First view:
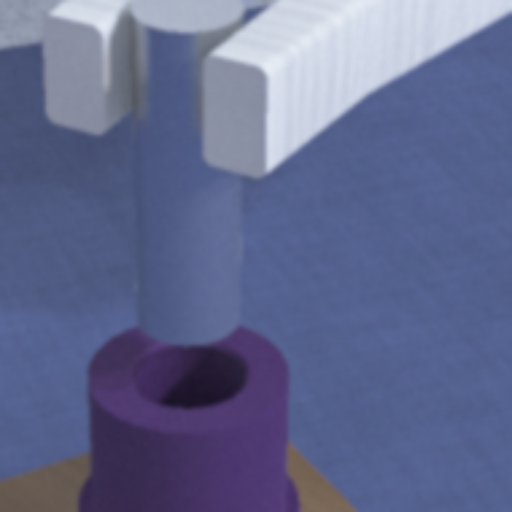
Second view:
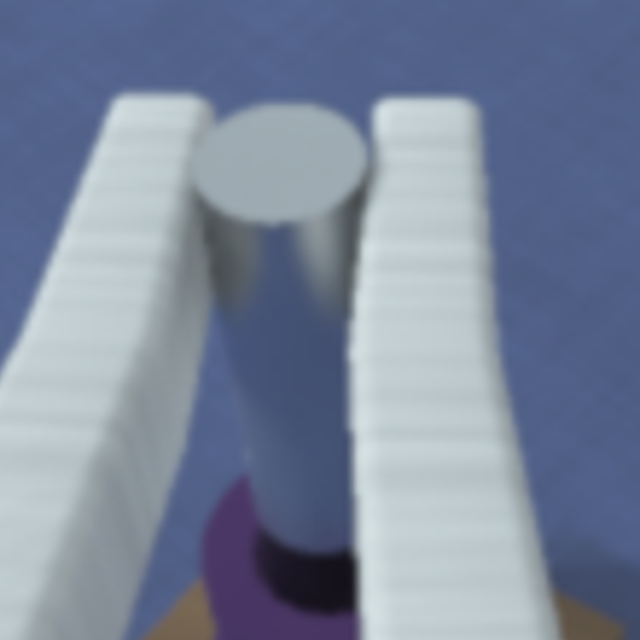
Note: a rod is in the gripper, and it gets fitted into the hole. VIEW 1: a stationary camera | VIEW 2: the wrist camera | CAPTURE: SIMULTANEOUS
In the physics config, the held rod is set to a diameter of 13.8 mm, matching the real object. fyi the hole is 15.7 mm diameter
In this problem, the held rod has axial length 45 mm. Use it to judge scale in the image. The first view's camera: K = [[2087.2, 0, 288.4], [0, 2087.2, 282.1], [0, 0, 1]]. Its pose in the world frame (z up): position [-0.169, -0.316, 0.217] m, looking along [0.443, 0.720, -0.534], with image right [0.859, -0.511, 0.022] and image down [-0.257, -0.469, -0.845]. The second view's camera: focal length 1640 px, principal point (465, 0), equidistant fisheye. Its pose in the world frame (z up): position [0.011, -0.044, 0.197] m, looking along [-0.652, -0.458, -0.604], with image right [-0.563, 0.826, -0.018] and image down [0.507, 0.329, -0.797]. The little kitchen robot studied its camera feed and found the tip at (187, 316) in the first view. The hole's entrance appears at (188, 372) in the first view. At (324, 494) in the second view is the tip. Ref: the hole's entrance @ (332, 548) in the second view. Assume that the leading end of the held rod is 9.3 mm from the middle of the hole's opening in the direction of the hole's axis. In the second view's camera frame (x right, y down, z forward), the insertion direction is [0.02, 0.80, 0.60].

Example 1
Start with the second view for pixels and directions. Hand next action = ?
It's lined up and straight, so guide it straight in.
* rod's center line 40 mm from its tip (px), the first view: (187, 44)
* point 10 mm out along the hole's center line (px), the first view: (188, 311)
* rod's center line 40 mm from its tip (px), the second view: (285, 205)
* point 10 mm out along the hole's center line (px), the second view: (324, 492)
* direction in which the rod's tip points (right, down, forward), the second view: [0.02, 0.80, 0.61]
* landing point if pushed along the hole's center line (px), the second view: (331, 546)
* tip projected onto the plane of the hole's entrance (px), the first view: (188, 374)

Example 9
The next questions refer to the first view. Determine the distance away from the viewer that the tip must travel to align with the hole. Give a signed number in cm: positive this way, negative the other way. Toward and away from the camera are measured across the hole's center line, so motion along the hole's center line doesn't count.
0.03
